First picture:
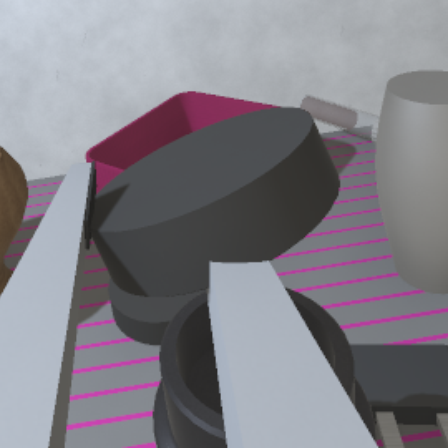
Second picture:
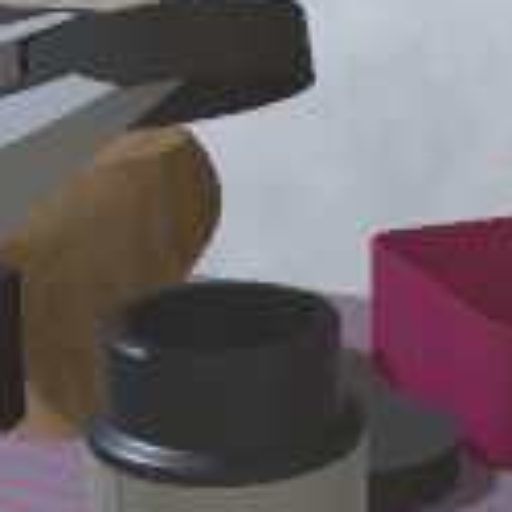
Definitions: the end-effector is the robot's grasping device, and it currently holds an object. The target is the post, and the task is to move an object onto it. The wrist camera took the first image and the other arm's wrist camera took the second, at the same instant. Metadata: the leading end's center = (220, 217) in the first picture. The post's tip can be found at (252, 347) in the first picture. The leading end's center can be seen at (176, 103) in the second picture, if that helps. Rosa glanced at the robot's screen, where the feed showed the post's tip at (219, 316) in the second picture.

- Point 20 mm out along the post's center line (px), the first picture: (246, 288)
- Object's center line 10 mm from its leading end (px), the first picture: (203, 180)
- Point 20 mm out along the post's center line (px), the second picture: (216, 225)
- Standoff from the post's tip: 47 mm
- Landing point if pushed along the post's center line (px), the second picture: (185, 321)
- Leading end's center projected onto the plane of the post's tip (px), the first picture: (238, 368)
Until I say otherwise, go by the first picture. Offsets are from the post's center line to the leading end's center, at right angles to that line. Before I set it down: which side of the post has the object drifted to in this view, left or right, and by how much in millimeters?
Left, 4 millimeters
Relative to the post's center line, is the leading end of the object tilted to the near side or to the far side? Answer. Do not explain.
Near side
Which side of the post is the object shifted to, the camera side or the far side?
The camera side, 6 mm.
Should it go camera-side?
No.
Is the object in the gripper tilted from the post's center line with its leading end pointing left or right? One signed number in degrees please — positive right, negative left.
18
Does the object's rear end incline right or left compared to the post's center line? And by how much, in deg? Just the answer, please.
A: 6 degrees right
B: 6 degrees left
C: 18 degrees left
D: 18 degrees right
C
